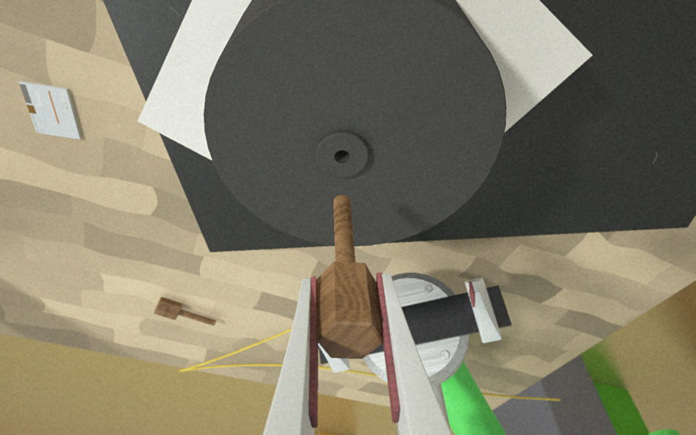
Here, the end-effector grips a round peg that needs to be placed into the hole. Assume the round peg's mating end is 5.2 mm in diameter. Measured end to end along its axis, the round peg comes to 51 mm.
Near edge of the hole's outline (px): [342, 150]
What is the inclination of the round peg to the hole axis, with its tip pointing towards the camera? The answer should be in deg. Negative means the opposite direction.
-4
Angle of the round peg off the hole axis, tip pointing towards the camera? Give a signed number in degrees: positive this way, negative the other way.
-4
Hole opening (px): [342, 156]
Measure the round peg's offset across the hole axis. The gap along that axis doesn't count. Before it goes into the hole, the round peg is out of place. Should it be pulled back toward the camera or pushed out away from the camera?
Pulled back
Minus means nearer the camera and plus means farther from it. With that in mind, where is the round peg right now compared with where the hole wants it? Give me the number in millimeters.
+2.2 mm
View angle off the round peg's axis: 36 degrees
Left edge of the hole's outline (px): [334, 156]
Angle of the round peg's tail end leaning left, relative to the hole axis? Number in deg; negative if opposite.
-2
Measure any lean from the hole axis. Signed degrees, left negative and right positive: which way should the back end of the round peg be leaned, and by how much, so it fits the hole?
-2°
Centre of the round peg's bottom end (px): [341, 201]
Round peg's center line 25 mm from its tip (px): [345, 258]
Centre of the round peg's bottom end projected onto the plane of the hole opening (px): [341, 162]
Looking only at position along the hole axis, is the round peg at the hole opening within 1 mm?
No
